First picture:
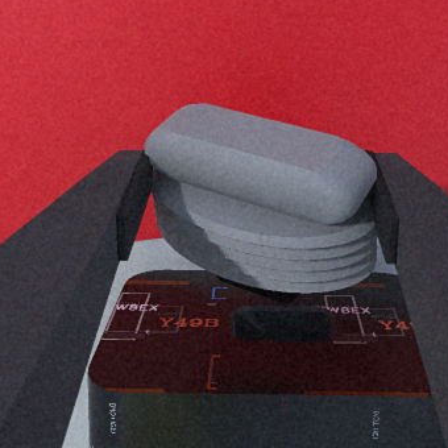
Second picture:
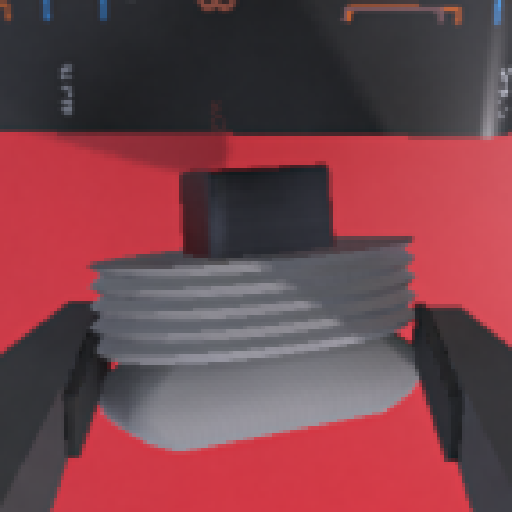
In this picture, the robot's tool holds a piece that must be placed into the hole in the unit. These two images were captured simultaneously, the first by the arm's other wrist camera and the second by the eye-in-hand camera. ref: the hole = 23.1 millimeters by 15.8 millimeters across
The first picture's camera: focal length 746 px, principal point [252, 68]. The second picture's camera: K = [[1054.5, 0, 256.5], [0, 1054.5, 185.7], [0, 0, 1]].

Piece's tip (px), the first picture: [264, 273]
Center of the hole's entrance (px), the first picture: [283, 322]
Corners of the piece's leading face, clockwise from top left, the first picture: [241, 244], [314, 269], [290, 306], [213, 278]
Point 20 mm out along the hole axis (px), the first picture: [284, 240]
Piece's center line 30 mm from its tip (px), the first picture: [256, 165]
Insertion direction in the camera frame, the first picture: [-0.01, 0.99, 0.13]
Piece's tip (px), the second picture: [254, 167]
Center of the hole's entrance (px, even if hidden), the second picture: [223, 64]
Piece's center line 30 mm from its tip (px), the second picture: [265, 370]
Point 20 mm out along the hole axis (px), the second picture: [224, 190]
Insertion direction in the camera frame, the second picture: [0.01, -0.92, -0.39]
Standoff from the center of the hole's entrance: 14.1 mm
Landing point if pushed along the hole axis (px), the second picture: [254, 74]
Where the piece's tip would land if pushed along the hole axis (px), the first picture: [263, 332]
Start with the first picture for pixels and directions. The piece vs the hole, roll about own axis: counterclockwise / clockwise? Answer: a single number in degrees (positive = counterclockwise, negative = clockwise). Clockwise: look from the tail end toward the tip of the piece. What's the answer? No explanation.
-29
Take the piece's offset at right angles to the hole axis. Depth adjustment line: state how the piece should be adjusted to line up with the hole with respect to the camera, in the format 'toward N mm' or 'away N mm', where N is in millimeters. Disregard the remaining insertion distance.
away 5.2 mm
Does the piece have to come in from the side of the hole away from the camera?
No
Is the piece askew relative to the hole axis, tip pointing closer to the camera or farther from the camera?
Farther
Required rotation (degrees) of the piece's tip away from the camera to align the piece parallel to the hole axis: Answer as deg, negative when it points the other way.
-22
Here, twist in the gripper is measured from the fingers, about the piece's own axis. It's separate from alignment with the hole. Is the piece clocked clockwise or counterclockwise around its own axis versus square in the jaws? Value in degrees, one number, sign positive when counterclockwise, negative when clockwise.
-28
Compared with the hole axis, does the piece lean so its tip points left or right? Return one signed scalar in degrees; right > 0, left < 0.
3
